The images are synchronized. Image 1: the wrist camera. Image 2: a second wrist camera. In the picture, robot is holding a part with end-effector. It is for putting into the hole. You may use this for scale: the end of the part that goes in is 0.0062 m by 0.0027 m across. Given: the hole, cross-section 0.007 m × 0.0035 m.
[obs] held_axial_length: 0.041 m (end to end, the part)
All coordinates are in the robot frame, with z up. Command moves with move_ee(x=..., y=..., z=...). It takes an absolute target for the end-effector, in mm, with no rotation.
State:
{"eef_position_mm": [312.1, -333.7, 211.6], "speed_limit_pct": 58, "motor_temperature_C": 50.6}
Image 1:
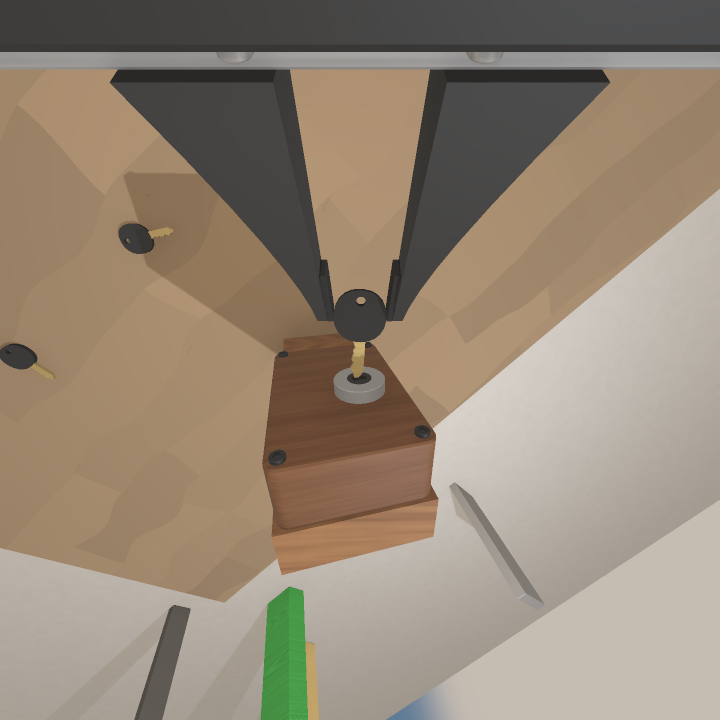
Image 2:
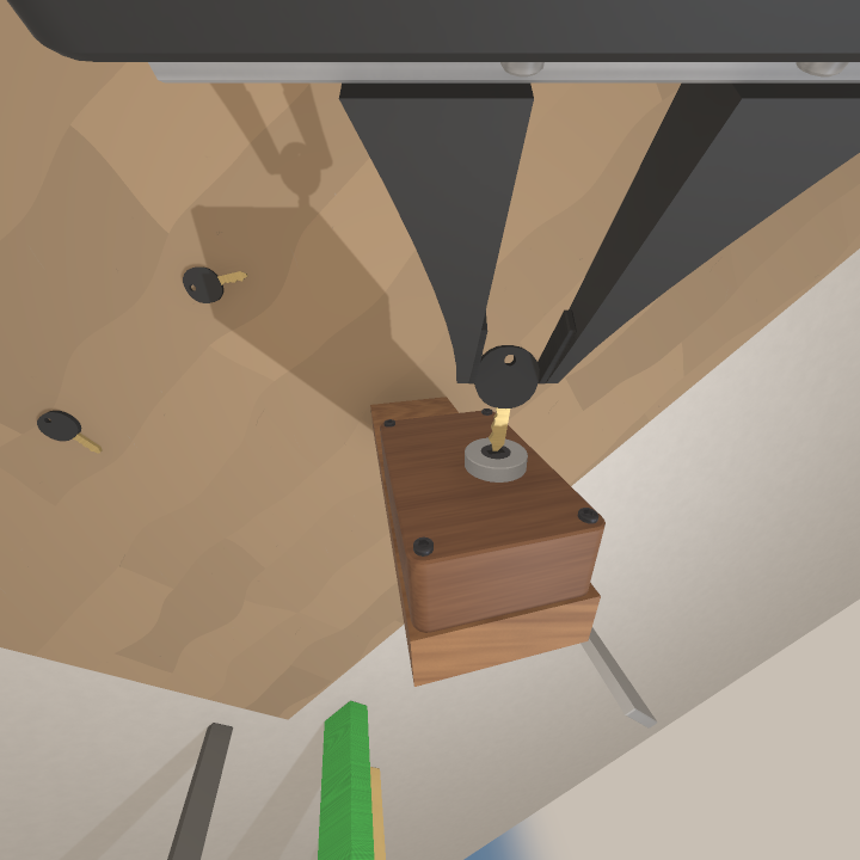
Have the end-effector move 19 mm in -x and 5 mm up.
move_ee(x=293.1, y=-333.7, z=216.6)
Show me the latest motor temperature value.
50.6 C
